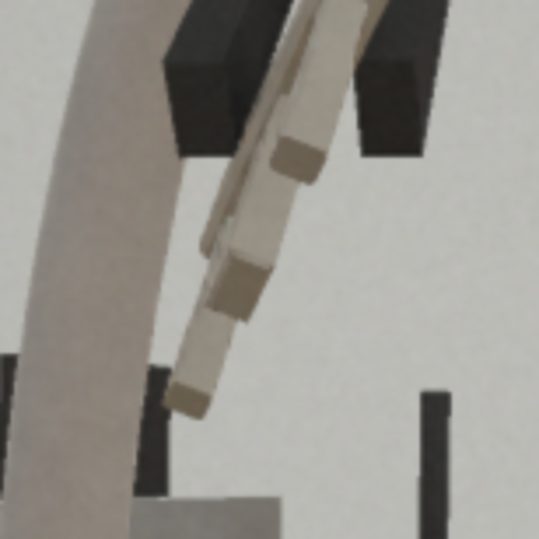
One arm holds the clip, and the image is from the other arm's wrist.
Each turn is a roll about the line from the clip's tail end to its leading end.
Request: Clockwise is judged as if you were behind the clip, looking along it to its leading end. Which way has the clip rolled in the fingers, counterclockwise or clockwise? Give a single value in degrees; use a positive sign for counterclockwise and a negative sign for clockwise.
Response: 27
